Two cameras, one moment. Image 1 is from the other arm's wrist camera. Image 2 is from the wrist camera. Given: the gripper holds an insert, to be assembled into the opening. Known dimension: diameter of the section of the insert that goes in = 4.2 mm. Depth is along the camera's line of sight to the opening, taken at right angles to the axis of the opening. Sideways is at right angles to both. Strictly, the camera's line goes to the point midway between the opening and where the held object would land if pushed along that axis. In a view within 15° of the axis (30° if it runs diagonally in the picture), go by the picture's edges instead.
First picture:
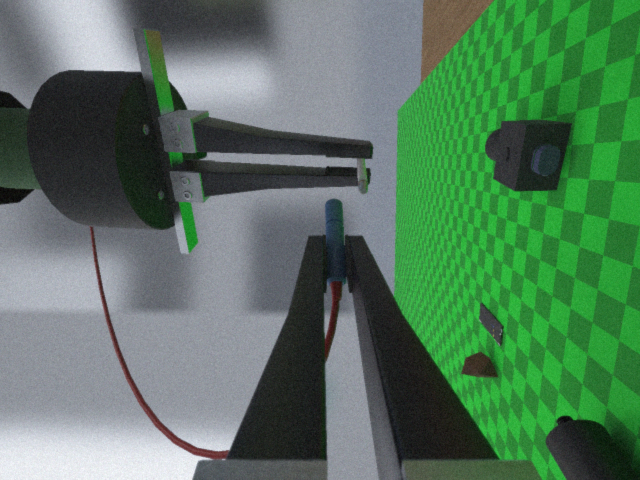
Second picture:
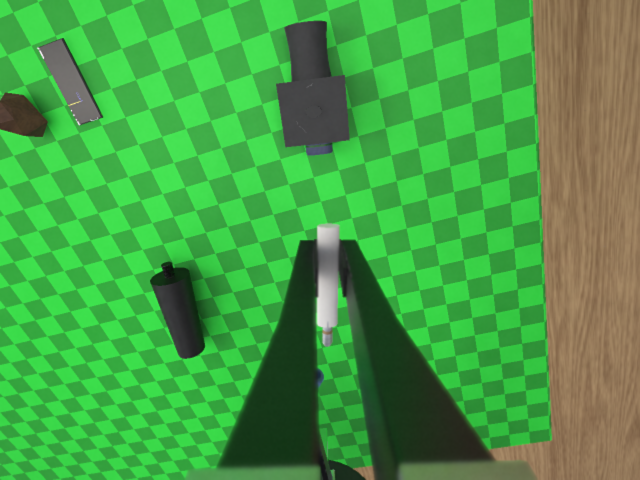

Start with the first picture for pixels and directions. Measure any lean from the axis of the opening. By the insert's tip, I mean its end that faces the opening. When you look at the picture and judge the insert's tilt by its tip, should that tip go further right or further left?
The tip should go further right.

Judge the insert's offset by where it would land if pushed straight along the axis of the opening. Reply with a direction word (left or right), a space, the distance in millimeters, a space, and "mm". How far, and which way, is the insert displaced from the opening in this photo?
right 13 mm

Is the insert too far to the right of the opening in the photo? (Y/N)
Y

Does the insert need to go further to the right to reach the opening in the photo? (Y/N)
N

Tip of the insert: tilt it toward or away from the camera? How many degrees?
Away, 24.0°

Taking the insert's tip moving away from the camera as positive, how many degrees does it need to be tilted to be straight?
24.0°

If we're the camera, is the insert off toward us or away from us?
toward us
